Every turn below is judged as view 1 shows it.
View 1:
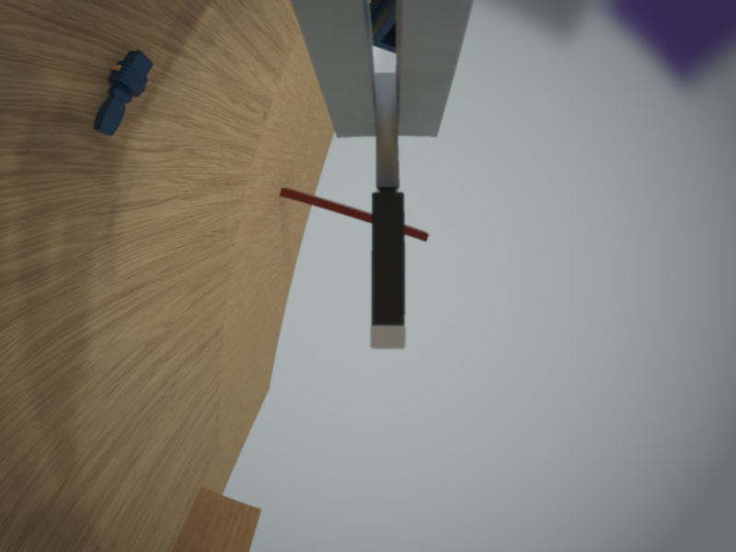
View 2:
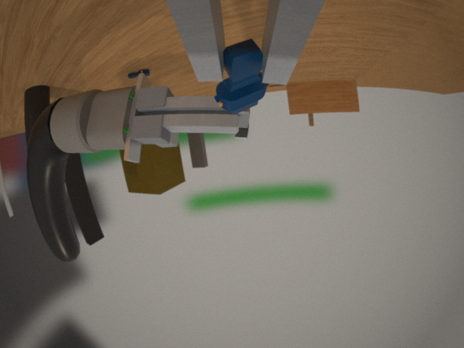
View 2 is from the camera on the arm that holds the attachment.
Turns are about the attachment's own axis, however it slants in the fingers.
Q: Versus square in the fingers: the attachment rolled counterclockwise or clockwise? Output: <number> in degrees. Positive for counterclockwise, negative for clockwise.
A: -28.6
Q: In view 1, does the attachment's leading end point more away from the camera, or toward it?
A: toward
